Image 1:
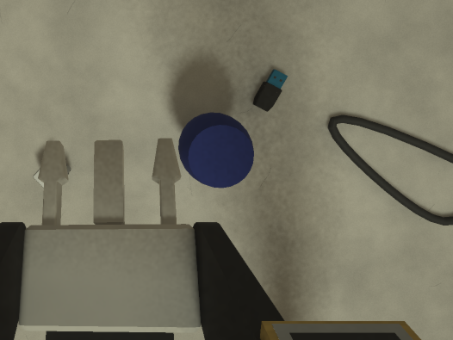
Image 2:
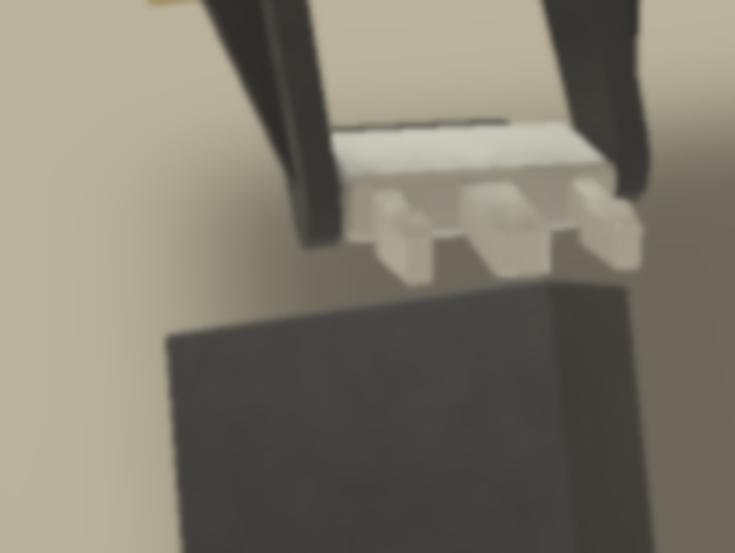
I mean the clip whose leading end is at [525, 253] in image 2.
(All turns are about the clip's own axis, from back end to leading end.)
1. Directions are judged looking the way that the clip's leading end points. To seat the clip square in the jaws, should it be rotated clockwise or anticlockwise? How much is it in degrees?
clockwise, 5°
